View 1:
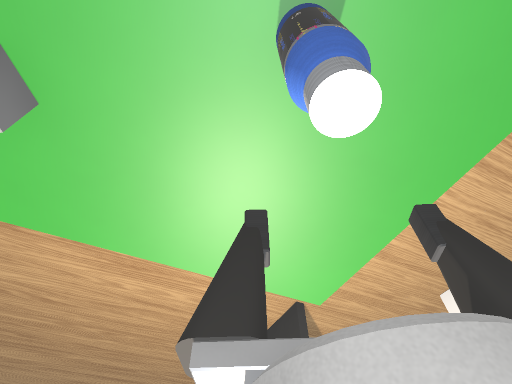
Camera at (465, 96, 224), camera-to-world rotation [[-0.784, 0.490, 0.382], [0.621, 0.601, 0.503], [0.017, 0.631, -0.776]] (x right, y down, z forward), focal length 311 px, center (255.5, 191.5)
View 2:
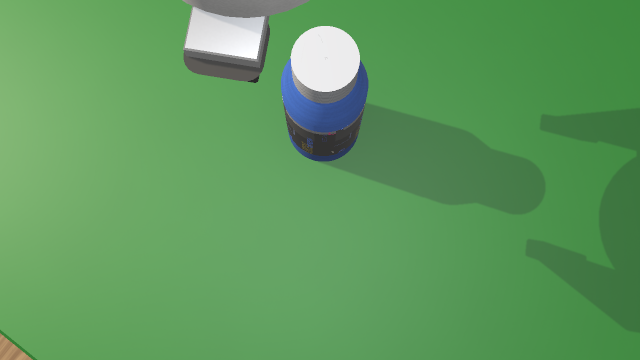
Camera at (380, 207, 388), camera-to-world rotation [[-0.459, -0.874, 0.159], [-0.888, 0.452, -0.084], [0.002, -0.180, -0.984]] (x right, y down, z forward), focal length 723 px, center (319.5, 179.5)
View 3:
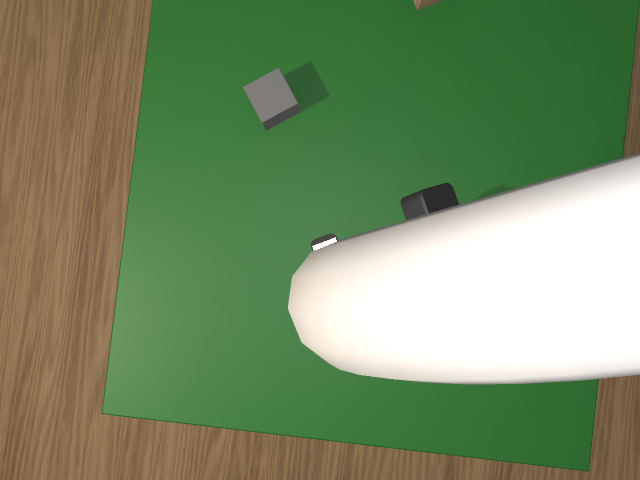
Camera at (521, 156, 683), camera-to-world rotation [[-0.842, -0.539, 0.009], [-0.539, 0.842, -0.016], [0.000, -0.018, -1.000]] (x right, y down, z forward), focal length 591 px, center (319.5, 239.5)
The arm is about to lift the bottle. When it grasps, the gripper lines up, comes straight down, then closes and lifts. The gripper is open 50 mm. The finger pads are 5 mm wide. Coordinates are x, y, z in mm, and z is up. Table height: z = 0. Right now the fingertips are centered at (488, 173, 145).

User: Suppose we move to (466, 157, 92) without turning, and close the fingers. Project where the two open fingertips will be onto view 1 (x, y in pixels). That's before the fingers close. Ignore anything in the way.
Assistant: (279, 86) and (395, 82)

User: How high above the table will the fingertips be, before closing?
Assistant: 92 mm

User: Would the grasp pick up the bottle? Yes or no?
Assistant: Yes

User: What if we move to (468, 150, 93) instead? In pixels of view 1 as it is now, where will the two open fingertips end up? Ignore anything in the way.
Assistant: (265, 76) and (385, 72)

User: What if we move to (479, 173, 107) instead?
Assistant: (279, 146) and (394, 142)
